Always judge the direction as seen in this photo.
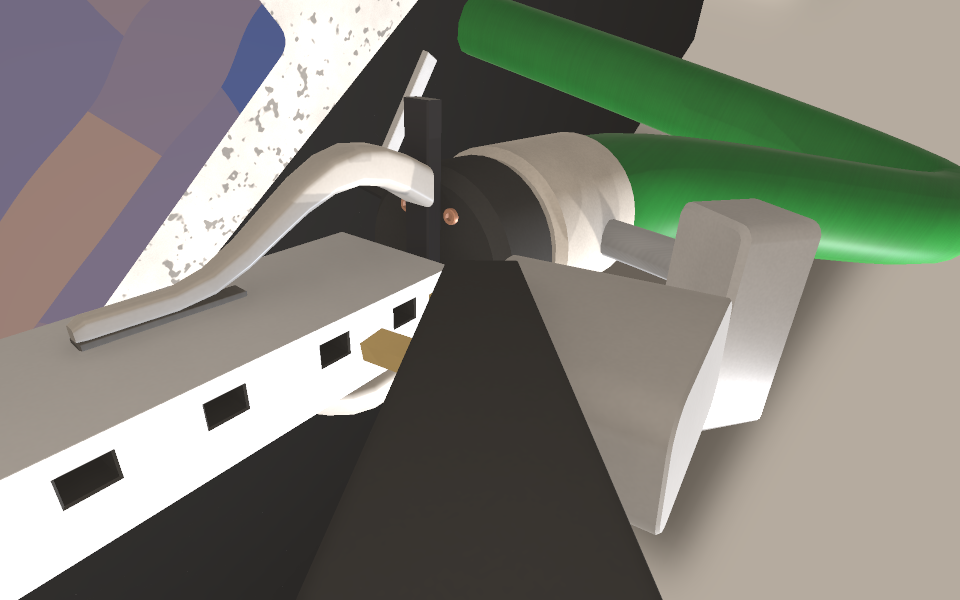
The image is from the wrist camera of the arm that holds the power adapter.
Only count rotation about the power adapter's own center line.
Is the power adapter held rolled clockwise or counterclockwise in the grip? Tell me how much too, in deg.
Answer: Counterclockwise, 2 deg
